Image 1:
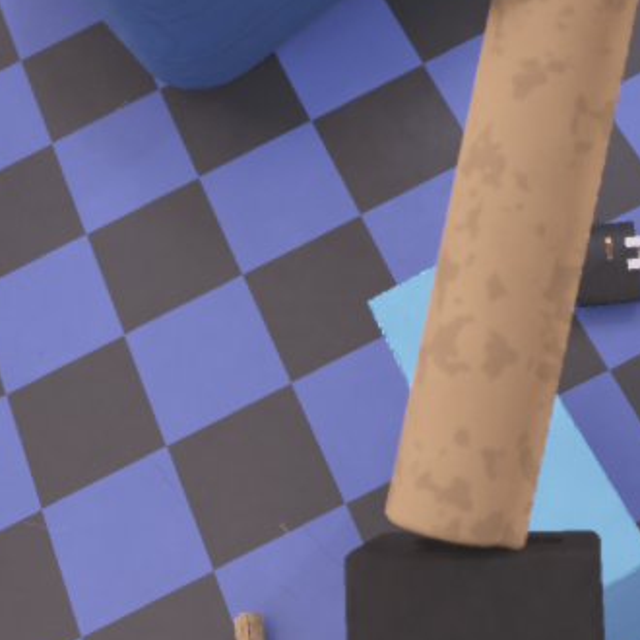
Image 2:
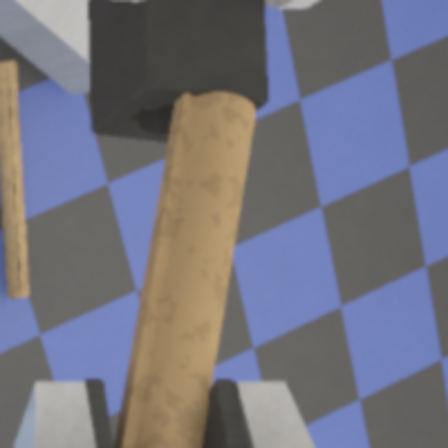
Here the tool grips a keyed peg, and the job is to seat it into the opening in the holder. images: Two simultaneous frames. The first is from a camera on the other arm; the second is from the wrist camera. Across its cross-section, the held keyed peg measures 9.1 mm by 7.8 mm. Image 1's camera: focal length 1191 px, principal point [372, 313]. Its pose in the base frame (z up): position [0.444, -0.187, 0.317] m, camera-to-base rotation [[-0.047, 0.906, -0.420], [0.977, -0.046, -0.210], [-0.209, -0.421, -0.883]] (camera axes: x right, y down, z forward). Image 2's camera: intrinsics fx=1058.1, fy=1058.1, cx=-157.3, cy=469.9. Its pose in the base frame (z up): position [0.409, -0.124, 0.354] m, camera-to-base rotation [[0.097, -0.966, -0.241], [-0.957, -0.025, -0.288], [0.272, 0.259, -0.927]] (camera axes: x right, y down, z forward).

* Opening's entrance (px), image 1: [478, 540]
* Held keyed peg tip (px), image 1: [443, 529]
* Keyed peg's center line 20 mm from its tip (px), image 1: [508, 221]
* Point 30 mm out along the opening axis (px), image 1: [463, 109]
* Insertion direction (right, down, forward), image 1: [0.03, 1.00, -0.09]
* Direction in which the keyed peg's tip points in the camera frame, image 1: [-0.21, 0.98, 0.00]
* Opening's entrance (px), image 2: [177, 119]
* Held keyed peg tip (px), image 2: [220, 110]
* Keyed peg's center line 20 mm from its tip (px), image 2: [192, 269]
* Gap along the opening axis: 1.4 mm
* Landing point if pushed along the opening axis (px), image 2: [219, 98]
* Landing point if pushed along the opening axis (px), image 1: [444, 551]
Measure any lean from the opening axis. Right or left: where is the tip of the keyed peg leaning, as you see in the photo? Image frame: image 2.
right
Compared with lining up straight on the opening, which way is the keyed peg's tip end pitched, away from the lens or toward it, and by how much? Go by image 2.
Away from the lens, 10°
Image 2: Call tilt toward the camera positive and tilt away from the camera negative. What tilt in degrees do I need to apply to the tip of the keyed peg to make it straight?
+10°
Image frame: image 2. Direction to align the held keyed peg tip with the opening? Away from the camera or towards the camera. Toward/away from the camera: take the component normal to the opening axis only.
Away
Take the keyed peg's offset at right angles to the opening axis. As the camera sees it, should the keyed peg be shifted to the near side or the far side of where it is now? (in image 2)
the far side
